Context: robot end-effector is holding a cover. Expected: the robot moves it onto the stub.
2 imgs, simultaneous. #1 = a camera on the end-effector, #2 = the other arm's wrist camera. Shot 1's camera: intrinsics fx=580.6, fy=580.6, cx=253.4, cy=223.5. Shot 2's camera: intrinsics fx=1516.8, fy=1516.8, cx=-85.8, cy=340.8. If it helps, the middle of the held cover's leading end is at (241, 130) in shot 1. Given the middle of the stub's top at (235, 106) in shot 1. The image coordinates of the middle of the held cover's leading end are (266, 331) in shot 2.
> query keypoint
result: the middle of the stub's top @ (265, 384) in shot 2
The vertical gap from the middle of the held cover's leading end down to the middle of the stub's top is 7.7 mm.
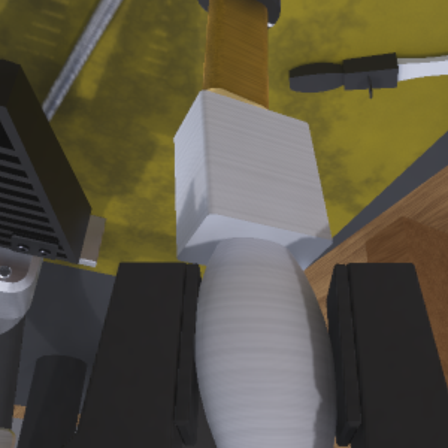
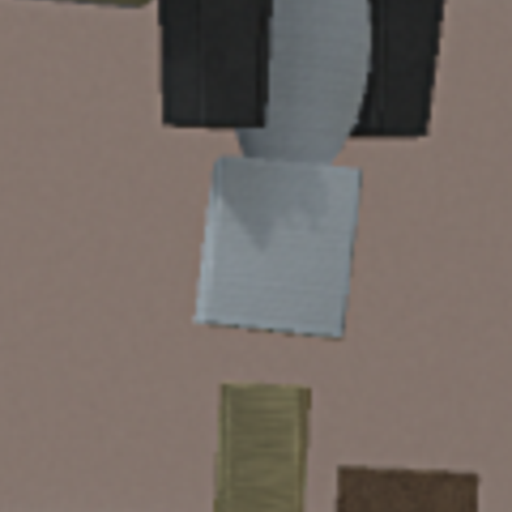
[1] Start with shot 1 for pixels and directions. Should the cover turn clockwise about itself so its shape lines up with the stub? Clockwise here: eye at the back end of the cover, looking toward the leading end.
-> yes
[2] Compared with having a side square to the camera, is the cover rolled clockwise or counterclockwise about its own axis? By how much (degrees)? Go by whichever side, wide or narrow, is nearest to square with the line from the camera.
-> clockwise, 31 deg
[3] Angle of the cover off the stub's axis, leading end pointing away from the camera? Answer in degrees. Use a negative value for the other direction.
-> 2
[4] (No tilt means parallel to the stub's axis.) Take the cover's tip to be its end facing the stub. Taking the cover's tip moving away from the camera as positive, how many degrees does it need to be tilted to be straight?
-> -2°
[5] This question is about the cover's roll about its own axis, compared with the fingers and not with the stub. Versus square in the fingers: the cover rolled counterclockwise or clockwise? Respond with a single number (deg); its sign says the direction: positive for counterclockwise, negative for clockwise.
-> -28
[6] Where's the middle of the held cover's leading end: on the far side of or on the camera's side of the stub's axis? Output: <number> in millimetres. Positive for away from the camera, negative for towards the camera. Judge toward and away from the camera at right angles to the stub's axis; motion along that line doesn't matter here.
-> -2.1
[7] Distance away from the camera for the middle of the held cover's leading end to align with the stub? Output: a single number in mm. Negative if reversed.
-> 2.1
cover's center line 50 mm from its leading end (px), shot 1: (275, 426)
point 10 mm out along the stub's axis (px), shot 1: (234, 148)
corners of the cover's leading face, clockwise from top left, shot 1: (201, 87), (310, 122), (274, 167), (172, 138)
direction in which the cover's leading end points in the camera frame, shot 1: [-0.09, -0.82, 0.57]
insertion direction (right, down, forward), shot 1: [0.01, -0.83, 0.55]
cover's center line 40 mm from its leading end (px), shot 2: (299, 60)
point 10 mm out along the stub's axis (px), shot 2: (268, 316)
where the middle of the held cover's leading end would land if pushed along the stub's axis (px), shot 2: (264, 383)
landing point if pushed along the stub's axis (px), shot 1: (242, 98)
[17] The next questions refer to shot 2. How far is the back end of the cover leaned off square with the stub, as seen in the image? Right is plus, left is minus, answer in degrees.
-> 4°
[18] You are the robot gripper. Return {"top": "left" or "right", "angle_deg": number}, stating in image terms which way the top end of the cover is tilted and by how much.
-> {"top": "right", "angle_deg": 4}
